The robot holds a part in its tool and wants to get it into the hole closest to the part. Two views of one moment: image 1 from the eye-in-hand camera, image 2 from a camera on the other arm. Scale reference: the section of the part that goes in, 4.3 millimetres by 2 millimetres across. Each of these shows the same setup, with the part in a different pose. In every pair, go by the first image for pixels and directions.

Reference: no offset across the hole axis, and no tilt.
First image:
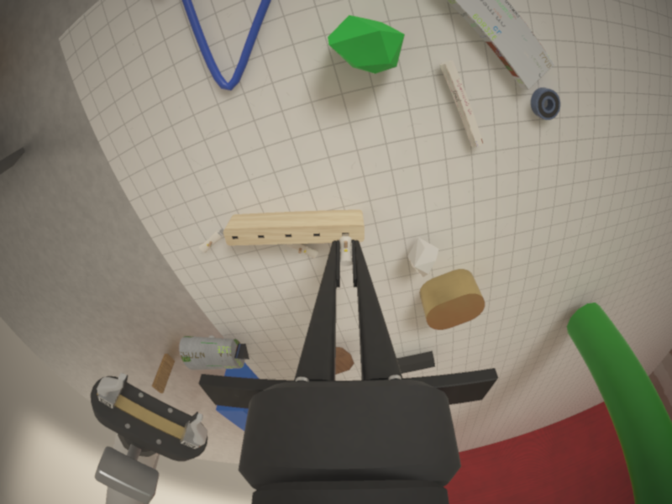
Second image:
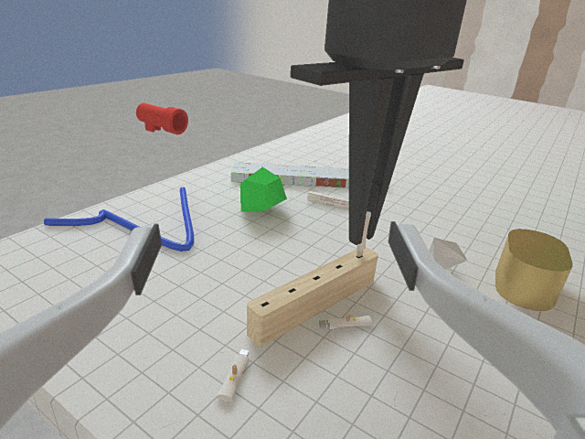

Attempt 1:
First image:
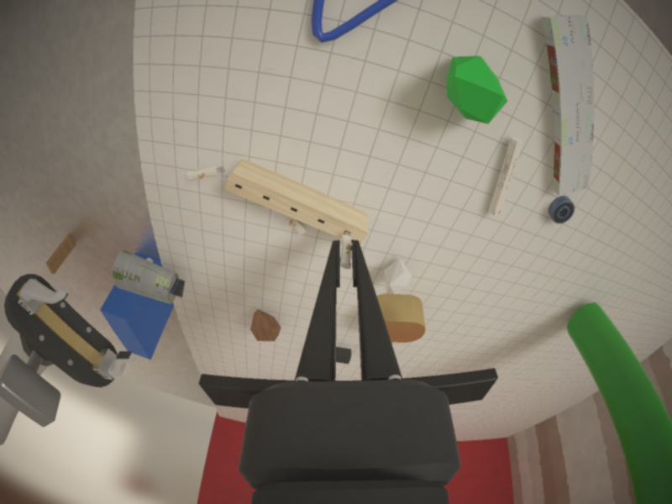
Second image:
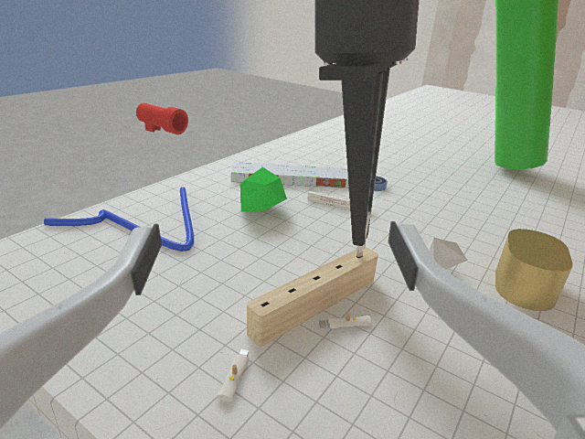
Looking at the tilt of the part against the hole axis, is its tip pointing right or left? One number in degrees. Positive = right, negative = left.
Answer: 0.0

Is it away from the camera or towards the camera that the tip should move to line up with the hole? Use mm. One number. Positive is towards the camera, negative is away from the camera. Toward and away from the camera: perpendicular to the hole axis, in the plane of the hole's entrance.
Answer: -0.1

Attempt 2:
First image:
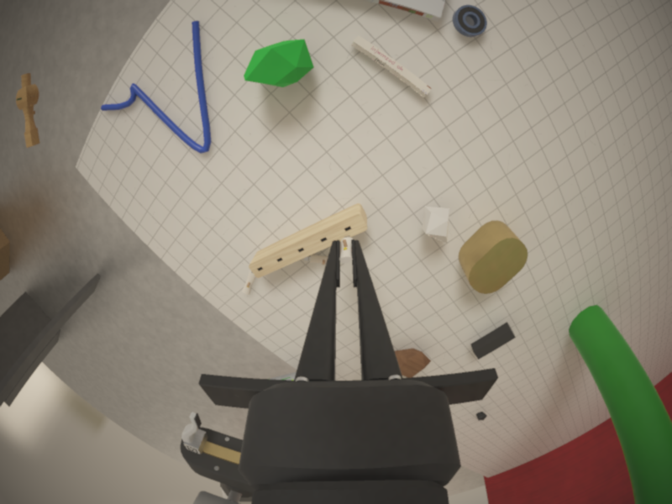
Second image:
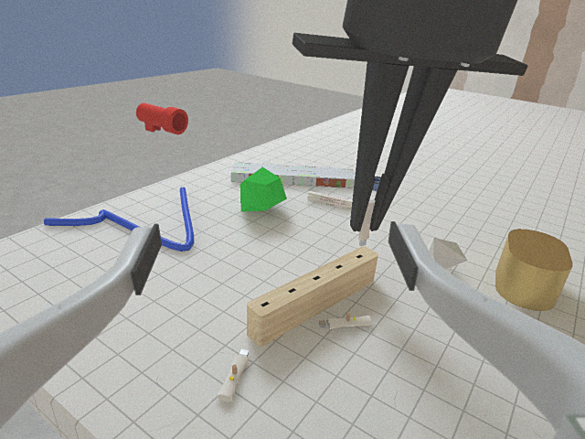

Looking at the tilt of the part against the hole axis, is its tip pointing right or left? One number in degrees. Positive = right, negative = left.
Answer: -0.4

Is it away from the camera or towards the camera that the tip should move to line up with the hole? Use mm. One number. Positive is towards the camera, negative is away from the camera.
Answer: 1.6

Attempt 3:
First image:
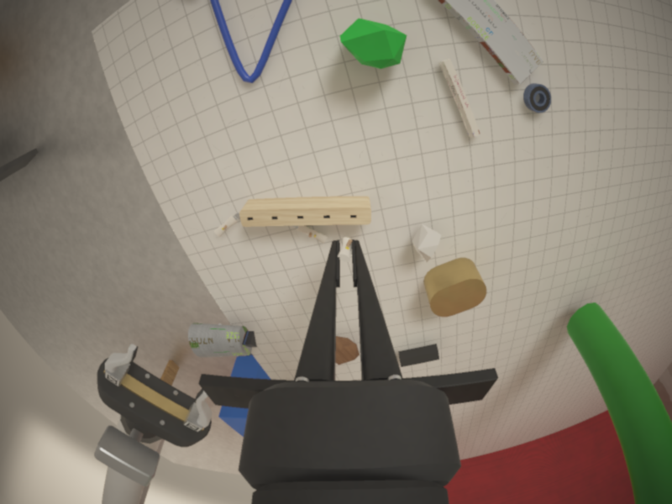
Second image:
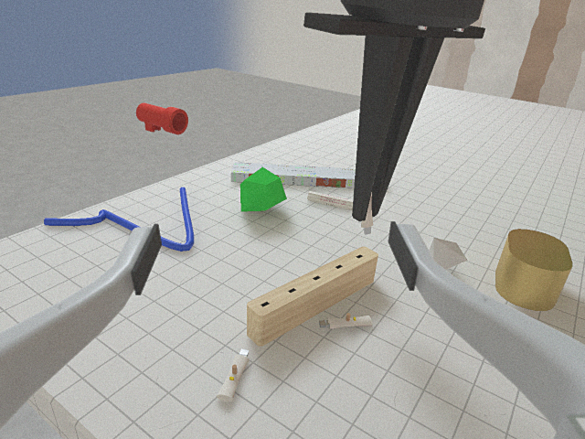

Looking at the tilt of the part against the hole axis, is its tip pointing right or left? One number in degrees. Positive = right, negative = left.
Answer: 4.7

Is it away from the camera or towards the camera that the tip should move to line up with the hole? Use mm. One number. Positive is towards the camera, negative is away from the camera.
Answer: 5.9

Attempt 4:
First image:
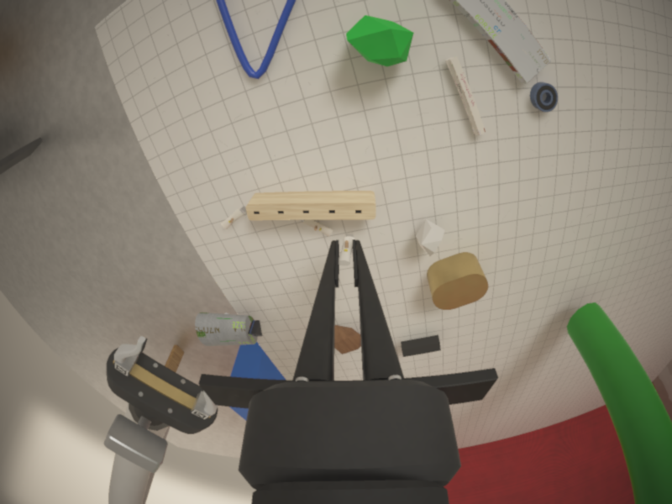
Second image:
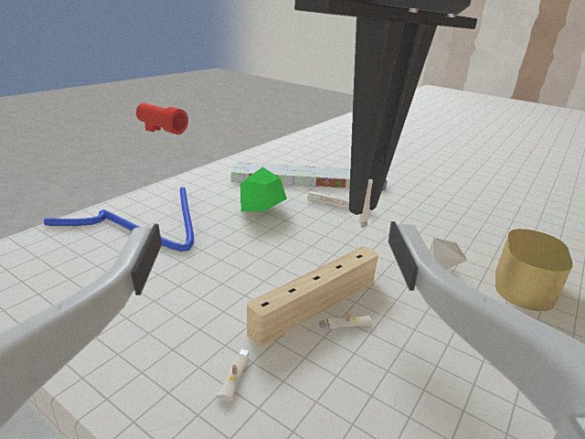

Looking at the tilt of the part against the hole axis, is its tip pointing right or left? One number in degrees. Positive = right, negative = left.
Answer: 6.2

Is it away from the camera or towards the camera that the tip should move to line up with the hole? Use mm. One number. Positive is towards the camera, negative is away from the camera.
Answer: 3.9

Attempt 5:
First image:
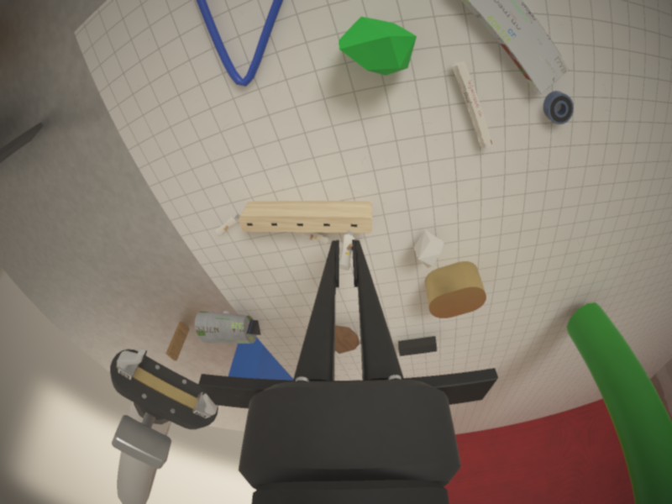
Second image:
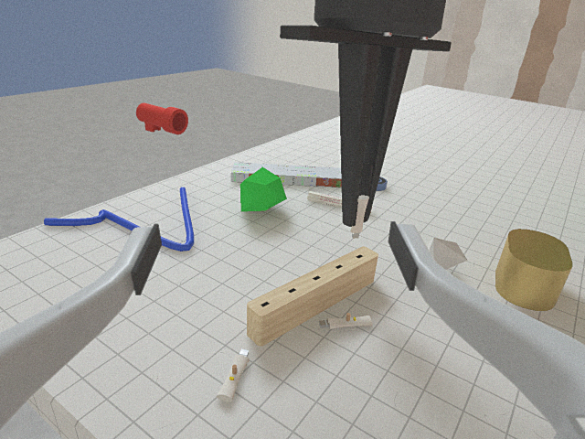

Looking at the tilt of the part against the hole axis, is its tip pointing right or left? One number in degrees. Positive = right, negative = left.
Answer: 4.6

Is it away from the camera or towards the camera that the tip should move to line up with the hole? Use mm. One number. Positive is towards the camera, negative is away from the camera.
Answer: -4.4
